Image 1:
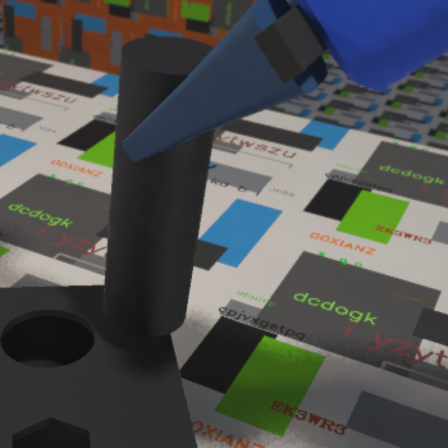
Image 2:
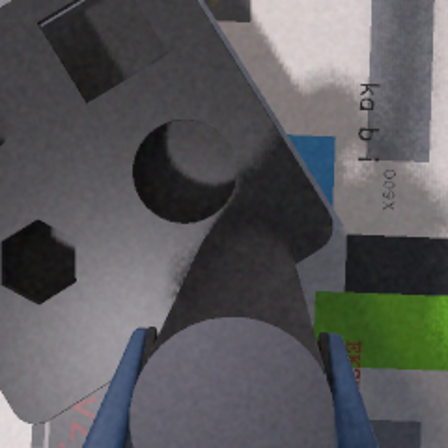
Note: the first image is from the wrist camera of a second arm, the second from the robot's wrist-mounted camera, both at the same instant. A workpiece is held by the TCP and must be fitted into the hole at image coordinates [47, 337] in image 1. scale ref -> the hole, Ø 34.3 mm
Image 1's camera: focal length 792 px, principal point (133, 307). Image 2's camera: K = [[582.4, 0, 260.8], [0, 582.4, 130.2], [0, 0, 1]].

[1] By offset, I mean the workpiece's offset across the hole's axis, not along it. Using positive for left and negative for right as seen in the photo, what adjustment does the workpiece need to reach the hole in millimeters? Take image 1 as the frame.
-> +34.8 mm
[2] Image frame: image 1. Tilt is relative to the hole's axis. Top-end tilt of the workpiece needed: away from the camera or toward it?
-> The top end needs tilting 2° away from the camera.
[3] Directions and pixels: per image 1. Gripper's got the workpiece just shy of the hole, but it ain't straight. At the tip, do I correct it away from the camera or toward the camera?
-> Toward
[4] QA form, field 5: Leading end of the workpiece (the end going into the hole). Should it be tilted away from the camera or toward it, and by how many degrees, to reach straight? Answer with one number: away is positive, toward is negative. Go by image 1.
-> -2°
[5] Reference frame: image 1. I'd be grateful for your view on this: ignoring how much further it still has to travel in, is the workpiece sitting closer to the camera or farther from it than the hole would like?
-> farther
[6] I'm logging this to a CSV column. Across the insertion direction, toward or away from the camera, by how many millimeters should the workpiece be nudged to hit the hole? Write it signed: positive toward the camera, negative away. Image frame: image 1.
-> 4.2
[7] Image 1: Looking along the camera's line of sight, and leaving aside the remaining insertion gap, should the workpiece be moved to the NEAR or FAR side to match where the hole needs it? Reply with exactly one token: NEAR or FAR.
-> NEAR
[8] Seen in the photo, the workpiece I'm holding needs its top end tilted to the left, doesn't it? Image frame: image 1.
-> Yes
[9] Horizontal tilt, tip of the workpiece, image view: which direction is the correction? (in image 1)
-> Right
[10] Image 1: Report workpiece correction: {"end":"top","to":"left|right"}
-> {"end":"top","to":"left"}
